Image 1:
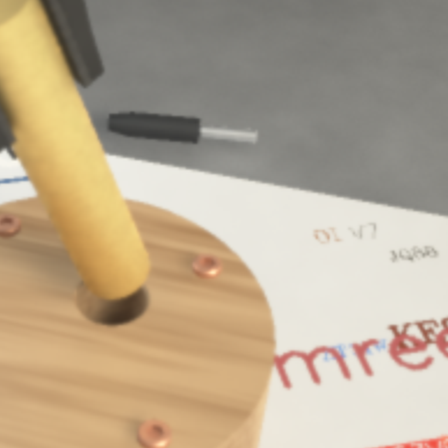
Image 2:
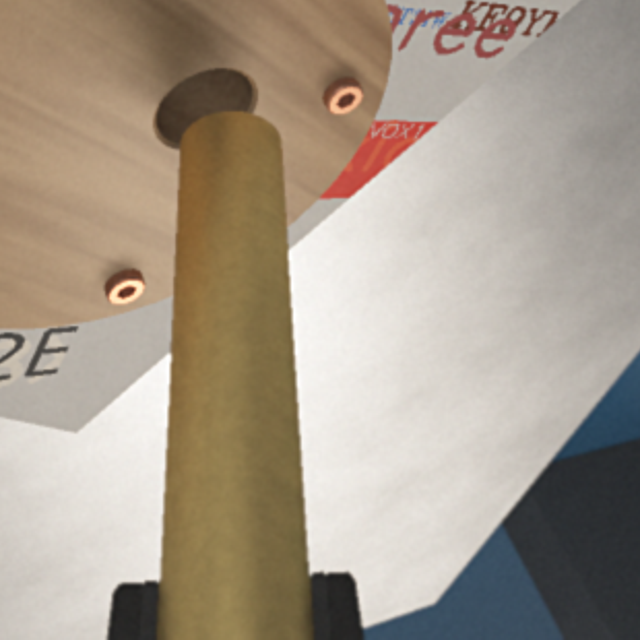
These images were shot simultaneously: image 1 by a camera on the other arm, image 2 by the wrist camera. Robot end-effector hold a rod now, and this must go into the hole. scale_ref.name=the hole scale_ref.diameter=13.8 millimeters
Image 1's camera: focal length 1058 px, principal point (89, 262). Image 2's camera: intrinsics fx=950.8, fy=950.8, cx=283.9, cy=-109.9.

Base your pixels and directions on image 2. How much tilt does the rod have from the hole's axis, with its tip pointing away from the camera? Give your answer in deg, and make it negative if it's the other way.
5.9

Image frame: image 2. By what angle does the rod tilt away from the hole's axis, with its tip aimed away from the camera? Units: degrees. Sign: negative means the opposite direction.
5.9

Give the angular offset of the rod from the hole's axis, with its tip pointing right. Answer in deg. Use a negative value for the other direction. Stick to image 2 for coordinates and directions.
18.9

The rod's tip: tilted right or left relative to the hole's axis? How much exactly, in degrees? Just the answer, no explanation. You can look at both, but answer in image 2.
Right, 18.9 degrees

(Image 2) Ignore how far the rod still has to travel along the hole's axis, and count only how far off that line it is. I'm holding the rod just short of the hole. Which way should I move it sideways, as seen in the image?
Left.

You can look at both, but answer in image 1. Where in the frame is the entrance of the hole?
(111, 297)

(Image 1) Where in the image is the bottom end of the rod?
(116, 269)

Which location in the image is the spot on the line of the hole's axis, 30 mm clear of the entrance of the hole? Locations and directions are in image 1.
(114, 177)

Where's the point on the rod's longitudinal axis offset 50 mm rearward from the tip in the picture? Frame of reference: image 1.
(30, 91)

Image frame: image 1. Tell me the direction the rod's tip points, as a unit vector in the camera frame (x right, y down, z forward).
[0.28, 0.55, 0.79]

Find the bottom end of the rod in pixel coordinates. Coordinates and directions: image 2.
(231, 146)

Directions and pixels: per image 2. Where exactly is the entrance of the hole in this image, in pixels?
(206, 110)

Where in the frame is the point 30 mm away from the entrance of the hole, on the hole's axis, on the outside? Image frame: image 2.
(295, 301)

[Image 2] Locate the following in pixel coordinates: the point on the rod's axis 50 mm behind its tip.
(235, 605)

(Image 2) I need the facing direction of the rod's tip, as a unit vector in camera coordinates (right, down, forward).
[-0.05, -0.56, 0.82]

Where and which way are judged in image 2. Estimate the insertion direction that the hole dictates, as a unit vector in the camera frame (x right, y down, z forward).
[-0.39, -0.53, 0.75]

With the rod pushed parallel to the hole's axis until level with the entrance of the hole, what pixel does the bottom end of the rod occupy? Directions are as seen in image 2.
(213, 108)

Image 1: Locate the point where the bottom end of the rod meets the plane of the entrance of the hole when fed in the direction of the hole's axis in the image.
(115, 295)

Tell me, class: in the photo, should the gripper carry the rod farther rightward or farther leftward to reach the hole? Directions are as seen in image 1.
It should carry it farther leftward.
